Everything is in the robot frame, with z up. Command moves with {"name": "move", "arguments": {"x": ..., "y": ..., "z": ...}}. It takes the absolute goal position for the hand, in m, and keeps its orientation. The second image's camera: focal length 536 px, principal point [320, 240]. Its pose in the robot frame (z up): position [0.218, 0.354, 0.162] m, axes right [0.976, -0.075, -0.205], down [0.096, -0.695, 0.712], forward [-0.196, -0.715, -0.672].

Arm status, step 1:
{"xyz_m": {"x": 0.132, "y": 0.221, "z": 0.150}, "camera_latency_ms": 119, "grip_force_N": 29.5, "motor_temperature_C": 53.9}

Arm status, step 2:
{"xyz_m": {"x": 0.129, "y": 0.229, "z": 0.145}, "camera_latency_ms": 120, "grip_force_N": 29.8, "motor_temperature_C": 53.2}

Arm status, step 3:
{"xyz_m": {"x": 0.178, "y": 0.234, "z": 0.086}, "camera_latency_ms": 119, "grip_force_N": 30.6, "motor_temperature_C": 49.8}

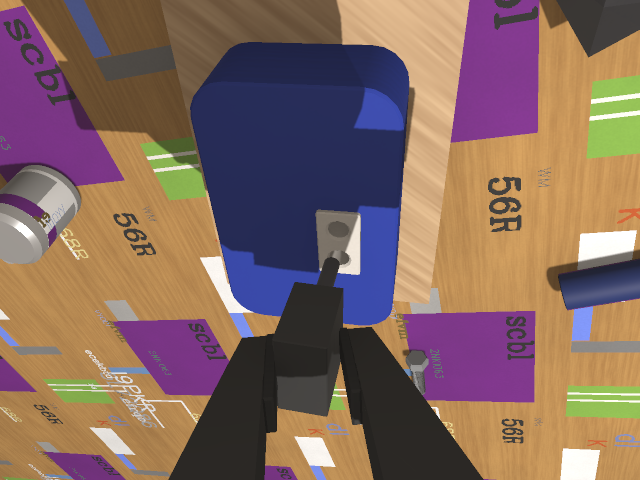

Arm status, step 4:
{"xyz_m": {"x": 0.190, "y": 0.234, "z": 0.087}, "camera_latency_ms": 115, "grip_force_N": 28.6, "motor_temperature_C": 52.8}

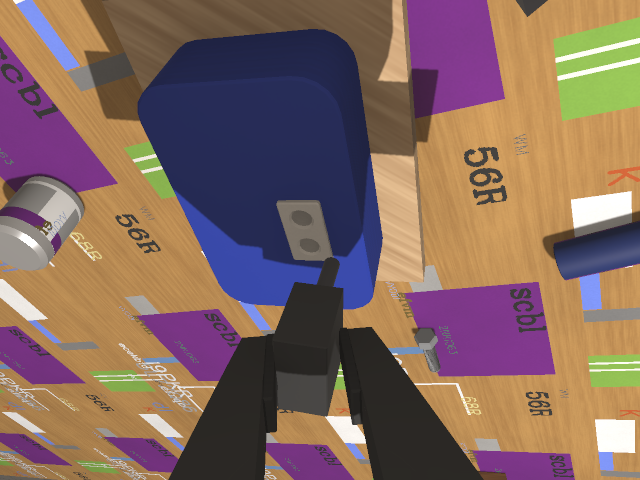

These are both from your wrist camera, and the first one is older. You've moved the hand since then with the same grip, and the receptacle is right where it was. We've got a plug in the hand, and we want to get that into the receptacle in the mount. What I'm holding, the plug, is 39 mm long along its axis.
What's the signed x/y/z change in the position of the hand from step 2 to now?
{"x": 0.061, "y": 0.005, "z": -0.058}

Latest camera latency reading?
115 ms
